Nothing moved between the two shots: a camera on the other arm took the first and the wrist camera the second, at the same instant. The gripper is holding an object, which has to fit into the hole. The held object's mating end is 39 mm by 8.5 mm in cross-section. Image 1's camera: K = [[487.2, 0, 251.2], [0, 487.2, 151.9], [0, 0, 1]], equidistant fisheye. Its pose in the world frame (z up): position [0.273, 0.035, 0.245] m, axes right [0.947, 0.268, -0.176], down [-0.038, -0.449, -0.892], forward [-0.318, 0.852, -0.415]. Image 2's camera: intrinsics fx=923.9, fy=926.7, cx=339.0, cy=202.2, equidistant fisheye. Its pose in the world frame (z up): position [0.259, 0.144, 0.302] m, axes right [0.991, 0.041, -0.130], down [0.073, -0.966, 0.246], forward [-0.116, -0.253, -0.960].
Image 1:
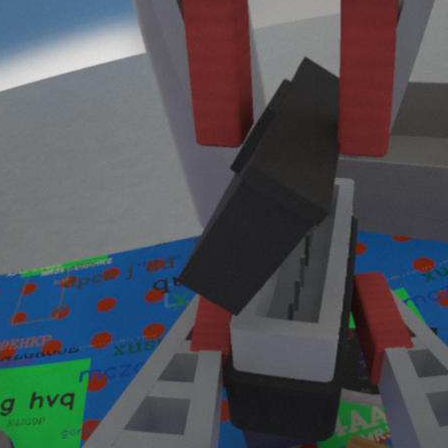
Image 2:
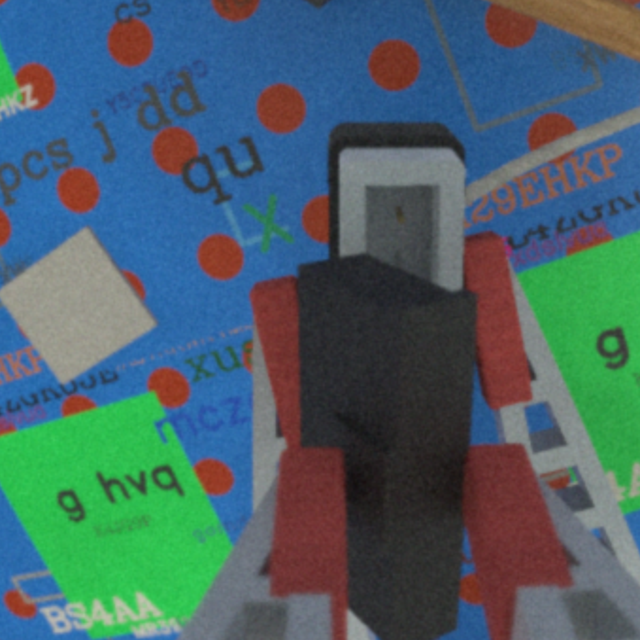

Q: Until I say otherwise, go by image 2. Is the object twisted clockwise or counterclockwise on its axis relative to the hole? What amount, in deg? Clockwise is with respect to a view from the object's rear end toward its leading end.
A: 0°
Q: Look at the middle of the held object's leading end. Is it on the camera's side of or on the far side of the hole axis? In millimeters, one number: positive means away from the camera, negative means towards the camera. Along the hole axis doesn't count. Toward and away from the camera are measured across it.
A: +5.4
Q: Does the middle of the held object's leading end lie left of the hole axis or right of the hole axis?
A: left
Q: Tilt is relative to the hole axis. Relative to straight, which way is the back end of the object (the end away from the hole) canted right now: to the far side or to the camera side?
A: Far side
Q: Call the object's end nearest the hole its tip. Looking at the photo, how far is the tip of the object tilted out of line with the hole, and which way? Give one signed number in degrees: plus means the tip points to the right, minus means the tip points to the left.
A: -31°
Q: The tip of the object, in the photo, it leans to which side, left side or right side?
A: left
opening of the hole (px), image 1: [305, 238]
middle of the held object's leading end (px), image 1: [244, 214]
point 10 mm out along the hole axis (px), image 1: [306, 186]
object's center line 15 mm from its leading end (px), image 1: [295, 140]
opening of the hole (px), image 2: [401, 343]
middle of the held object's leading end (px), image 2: [330, 417]
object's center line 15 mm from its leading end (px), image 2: [405, 471]
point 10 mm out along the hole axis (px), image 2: [407, 375]
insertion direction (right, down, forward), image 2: [-0.01, -0.22, 0.98]
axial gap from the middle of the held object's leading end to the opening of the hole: 7.8 mm
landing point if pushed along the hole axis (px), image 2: [330, 390]
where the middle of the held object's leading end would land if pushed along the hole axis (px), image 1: [246, 255]
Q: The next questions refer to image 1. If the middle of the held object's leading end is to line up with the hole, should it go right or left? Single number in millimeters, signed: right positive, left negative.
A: +9.7
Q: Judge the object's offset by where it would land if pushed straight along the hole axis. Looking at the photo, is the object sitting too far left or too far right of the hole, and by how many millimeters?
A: Too far left, 9.7 mm
